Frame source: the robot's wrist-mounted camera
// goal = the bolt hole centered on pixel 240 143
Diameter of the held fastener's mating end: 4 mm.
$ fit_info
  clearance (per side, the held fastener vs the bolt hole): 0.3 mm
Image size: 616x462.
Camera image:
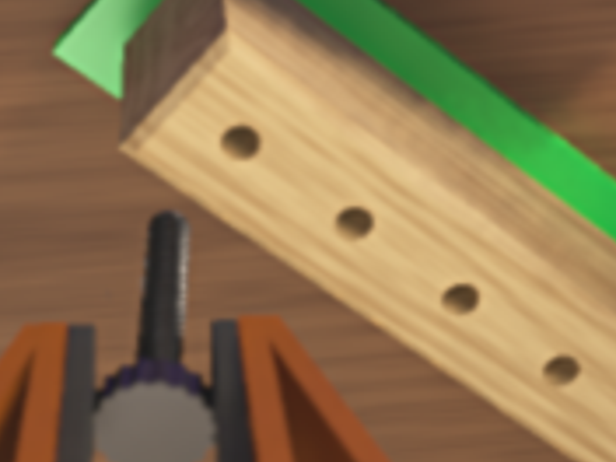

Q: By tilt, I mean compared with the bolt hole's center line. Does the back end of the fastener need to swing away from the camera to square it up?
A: No
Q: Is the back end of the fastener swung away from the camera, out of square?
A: Yes
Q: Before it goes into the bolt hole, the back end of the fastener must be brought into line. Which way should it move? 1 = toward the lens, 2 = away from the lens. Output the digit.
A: 1
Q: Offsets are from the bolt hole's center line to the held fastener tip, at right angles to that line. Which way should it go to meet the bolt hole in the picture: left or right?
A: Right
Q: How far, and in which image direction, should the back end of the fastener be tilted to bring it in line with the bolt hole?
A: 4° to the right
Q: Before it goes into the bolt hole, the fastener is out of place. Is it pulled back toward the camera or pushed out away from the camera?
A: Pulled back
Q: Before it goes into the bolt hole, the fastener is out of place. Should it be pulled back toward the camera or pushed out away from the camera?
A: Pushed out
